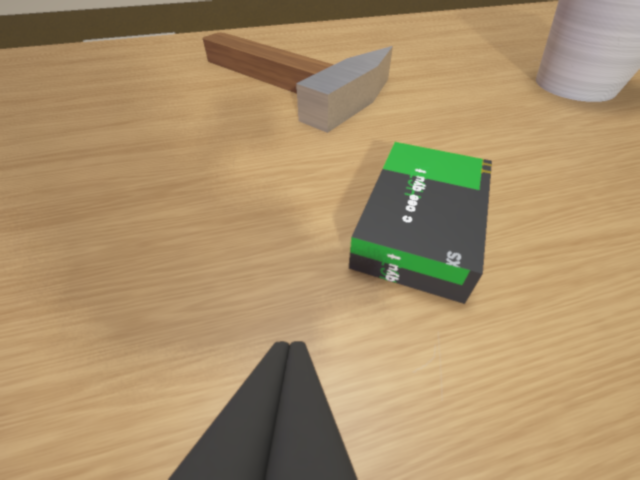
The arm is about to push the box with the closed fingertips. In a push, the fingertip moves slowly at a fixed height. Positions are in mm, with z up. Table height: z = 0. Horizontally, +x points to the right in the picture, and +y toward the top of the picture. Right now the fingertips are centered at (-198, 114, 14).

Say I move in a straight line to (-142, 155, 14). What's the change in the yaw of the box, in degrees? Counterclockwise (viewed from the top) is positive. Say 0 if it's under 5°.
9

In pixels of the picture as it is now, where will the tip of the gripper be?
(430, 257)

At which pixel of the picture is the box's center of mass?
(424, 211)

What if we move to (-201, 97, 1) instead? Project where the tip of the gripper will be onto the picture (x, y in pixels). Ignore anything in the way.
(282, 421)

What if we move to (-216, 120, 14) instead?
(240, 337)

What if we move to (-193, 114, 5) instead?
(306, 362)
